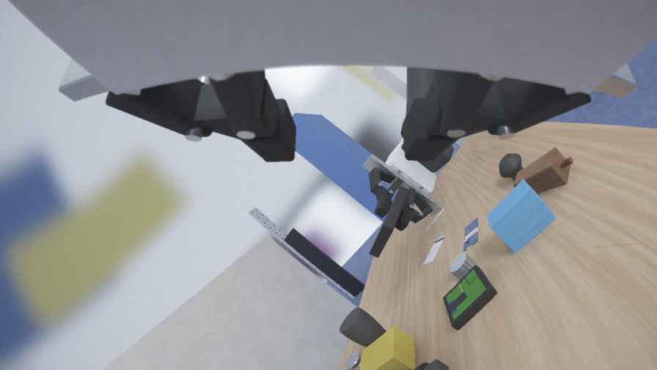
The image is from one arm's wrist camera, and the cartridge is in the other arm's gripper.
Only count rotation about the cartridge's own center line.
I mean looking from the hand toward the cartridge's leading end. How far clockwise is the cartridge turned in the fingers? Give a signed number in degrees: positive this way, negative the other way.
+16
